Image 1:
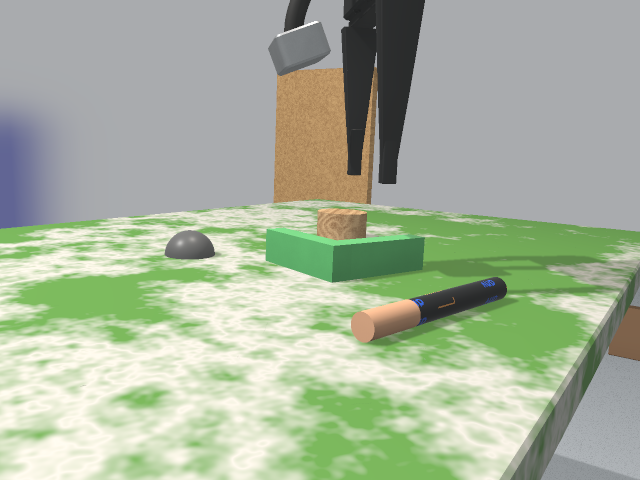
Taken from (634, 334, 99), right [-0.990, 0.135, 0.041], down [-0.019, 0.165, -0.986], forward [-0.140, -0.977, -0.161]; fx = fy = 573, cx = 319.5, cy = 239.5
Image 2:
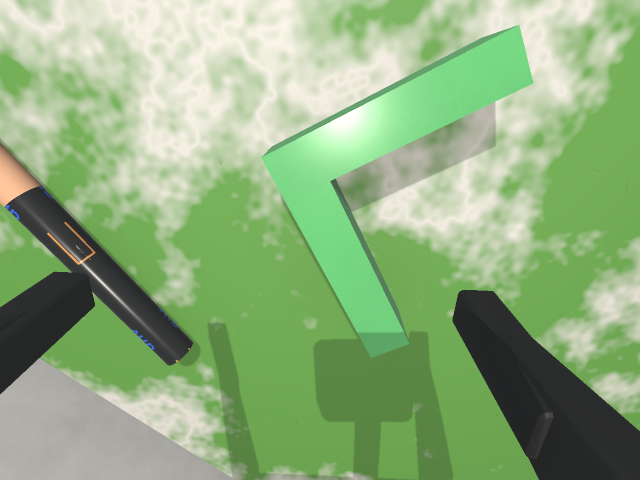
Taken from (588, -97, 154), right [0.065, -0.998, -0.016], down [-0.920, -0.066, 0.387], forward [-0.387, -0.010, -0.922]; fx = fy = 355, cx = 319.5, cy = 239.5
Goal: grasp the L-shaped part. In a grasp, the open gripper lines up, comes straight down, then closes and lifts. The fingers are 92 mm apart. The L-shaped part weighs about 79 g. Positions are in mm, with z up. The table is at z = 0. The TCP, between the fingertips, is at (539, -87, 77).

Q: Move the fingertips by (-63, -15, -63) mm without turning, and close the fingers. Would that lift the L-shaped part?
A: No.

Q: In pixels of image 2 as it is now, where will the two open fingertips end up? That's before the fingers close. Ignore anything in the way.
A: (225, 337) and (413, 345)

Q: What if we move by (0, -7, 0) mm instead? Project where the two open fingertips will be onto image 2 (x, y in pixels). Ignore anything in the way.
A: (121, 292) and (482, 307)

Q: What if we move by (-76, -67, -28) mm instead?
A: (332, 423) and (554, 433)
